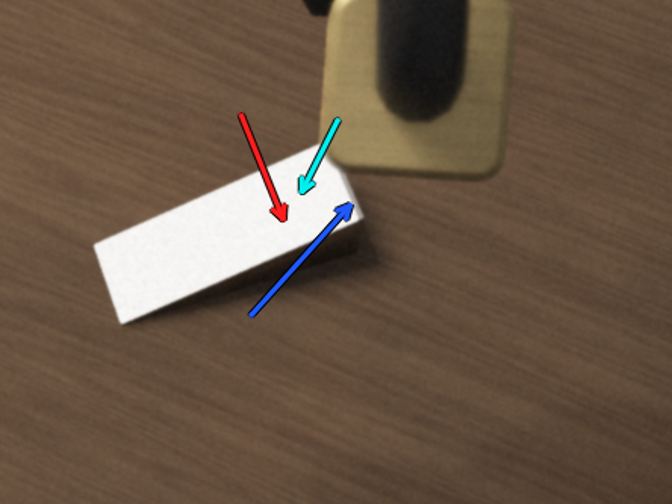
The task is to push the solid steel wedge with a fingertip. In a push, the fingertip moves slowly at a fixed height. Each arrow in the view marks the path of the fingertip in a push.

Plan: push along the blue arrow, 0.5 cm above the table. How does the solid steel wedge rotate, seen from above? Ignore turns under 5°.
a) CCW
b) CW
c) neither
a
